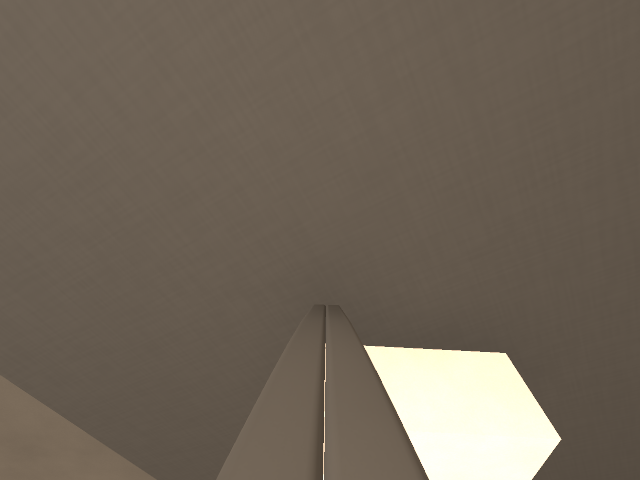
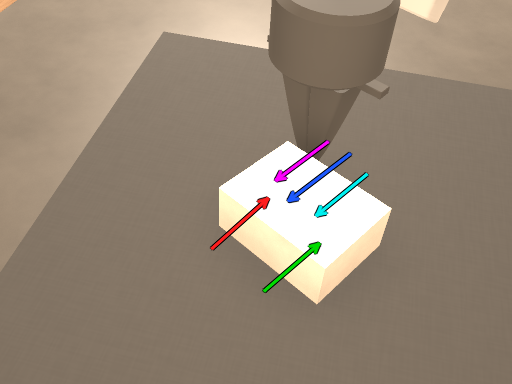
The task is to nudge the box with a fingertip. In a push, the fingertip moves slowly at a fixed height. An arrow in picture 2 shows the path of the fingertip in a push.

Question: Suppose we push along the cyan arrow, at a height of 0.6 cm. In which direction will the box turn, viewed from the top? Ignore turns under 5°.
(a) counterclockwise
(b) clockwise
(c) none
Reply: c
